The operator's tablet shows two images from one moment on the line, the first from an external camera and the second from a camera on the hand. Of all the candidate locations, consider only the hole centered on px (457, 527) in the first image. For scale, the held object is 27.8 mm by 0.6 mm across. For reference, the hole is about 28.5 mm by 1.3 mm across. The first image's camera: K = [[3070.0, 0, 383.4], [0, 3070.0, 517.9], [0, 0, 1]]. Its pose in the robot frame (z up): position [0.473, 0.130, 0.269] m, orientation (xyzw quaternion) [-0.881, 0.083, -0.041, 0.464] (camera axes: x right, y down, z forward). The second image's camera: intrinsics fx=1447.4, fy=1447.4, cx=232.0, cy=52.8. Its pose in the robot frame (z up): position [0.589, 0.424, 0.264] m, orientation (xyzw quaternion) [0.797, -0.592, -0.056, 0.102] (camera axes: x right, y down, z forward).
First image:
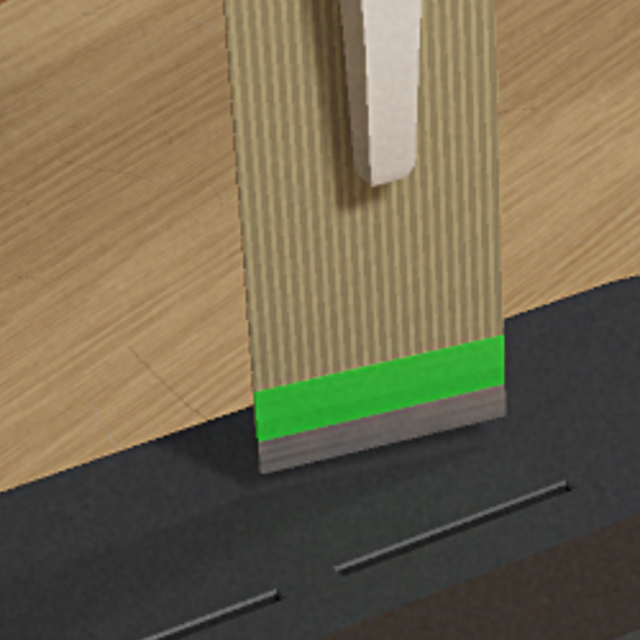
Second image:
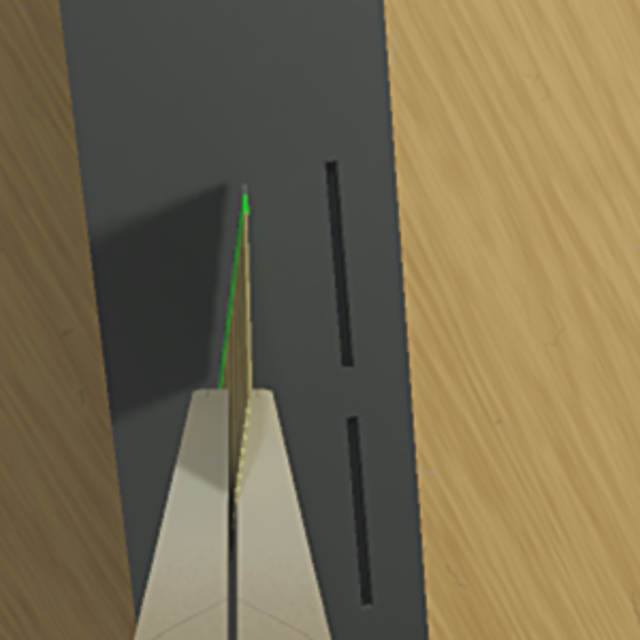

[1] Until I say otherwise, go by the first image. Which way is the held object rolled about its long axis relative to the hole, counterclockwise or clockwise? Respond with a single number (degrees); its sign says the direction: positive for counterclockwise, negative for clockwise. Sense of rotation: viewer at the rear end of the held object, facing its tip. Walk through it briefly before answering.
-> Across its tip, its midline runs from [264, 471] to [499, 415]
Matched to the hole, that would run from [276, 484] to [487, 404]
So it's rolled about 12° clockwise
Final answer: -12

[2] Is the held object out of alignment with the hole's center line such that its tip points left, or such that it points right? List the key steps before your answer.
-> Tip at [383, 443]
30 mm back along its center line: [371, 190]
If it were straight, that would be at [382, 192]
The difference has a component of 10.8 px left
At about 9.96 px/mm, that's 10.8 / 9.96 = 1.1 mm
Its rear end leans asin(1.1 / 30) = 2° that way, so its tip points right
Final answer: Right

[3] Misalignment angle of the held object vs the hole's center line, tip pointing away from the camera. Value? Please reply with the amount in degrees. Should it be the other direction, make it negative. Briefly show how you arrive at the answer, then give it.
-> If it were straight, the held object would be seen about 57° from end-on
It's seen about 58° from end-on
Its rear end leans 58 - 57 = 1° away from the camera, so its tip points toward the camera
Final answer: -1

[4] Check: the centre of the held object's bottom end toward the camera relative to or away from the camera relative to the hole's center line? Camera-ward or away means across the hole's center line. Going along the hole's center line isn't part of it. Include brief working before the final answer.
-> The first image: tip at [383, 443], hole at [457, 527]
The second image: tip at [232, 285], hole at [339, 267]
Let g be the gap along the axis, d the offset away from the first image's camera, and s the offset to the right in the first image
s ≈ -7.7 mm
In the first image it looks 8.8 mm out along the axis: 0.82 g + 0.57 d + 0.01 s = 8.8
In the second image it looks -1.3 mm out along the axis: 0.38 g - 0.64 d - 0.67 s = -1.3
Solving: g = 2.7 mm, d = 11.7 mm
Final answer: Away

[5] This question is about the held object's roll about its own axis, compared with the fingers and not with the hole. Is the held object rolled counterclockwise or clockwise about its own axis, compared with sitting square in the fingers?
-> Clockwise
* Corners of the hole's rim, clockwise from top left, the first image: [337, 568], [565, 482], [572, 487], [344, 574]
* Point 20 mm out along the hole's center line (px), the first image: [458, 362]
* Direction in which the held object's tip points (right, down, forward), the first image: [0.04, 0.83, 0.55]
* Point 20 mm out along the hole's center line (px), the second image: [356, 331]
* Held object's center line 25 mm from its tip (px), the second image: [232, 377]
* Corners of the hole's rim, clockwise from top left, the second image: [325, 163], [335, 162], [352, 367], [342, 368]
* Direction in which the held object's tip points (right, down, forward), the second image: [0.00, -0.25, 0.97]
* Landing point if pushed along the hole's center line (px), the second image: [231, 277]
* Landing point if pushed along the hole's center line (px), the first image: [383, 464]
